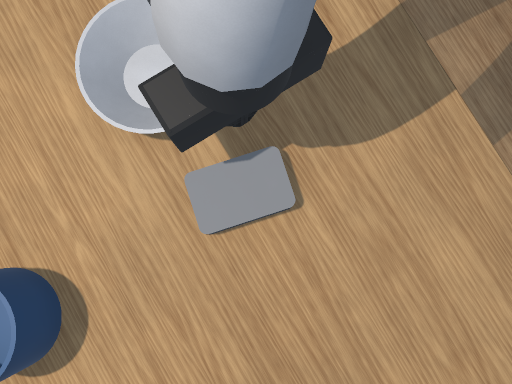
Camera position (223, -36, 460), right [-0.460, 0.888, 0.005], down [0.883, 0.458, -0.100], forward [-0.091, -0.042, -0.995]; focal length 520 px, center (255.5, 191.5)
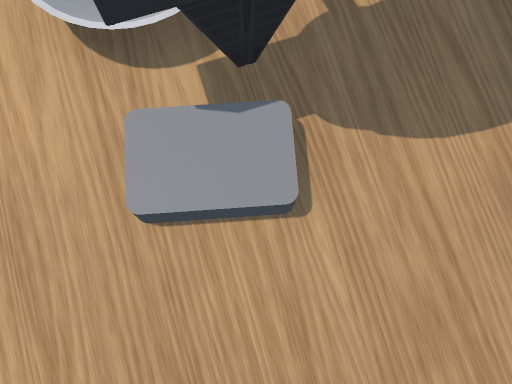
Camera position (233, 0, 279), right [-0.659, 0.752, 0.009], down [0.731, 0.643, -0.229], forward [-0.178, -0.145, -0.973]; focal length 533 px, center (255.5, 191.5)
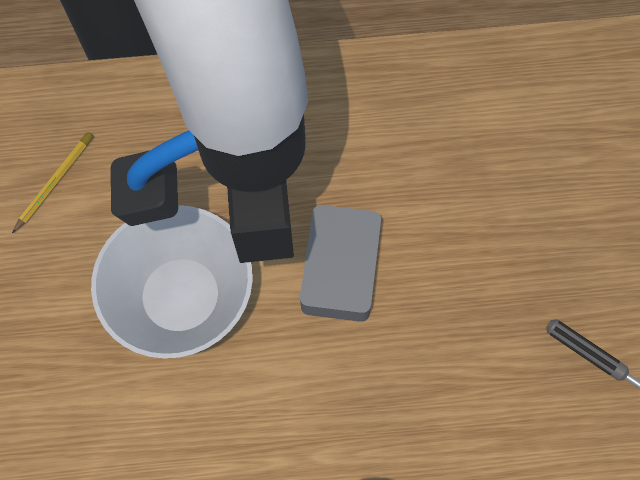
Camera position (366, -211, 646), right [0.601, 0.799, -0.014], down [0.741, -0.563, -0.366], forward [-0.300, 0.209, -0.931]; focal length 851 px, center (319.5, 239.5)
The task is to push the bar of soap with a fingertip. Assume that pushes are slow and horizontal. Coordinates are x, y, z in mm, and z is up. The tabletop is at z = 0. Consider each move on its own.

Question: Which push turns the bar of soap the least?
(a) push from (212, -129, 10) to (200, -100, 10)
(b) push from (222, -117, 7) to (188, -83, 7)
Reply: (a)
